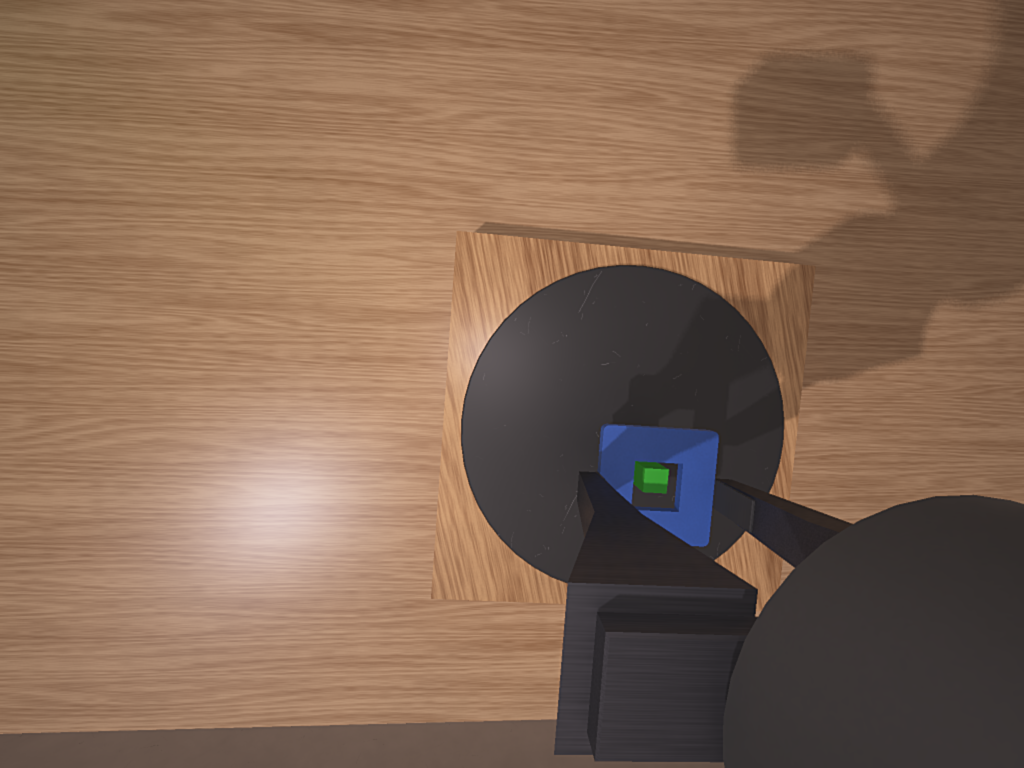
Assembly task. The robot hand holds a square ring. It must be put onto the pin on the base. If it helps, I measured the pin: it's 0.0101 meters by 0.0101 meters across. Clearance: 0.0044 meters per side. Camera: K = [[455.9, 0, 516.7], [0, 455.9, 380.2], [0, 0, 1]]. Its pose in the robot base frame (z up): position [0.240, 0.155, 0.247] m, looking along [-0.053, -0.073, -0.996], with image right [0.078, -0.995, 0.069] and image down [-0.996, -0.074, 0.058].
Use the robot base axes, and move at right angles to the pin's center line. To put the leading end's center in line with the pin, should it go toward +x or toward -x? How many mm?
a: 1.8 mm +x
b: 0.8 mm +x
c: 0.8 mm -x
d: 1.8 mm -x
d
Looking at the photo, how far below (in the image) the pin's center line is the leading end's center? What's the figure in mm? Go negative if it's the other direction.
-2.3
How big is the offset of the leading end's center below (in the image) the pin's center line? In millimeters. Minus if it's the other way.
-2.3
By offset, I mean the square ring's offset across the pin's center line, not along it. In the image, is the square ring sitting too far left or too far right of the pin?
Left
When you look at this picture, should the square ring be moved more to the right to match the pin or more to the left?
right
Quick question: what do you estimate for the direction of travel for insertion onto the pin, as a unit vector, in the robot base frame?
[0.00, 0.00, -1.00]
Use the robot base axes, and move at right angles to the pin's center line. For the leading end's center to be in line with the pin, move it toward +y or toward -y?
-y
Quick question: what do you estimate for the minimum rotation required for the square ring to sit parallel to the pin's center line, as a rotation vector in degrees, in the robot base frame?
[0, 0, 0]
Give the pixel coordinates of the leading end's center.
(652, 483)
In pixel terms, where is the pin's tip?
(655, 480)
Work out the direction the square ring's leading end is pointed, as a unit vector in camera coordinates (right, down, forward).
[-0.07, -0.06, 1.00]
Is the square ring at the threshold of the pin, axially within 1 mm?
no
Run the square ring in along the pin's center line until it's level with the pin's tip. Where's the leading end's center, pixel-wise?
(642, 475)
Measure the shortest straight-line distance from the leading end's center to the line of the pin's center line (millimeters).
6.0 mm
